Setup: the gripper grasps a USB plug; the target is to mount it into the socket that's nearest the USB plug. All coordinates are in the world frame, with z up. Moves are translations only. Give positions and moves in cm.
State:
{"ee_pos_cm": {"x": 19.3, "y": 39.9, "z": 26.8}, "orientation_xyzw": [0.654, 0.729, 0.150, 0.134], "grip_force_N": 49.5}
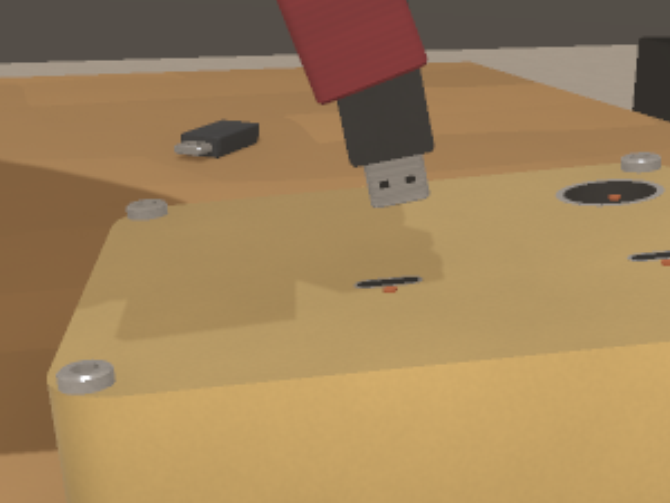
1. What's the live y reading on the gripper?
39.9 cm
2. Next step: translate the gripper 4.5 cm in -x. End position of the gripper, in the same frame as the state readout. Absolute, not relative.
{"x": 14.8, "y": 39.9, "z": 26.8}
